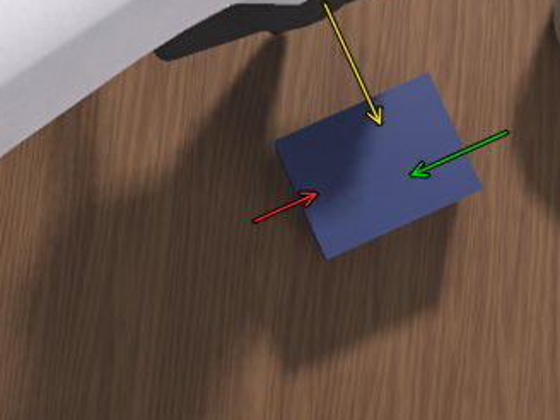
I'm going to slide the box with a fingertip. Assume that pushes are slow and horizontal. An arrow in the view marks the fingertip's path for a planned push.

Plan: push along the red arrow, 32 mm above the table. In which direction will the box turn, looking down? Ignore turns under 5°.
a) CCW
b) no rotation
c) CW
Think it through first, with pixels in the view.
The push goes from [254, 221] to [315, 193].
In the view, it goes mostly right.
The center of mass is at [372, 169].
The push's line passes through the center of mass.
Pushing right, through the center of mass, slides it with almost no turn.
Answer: b
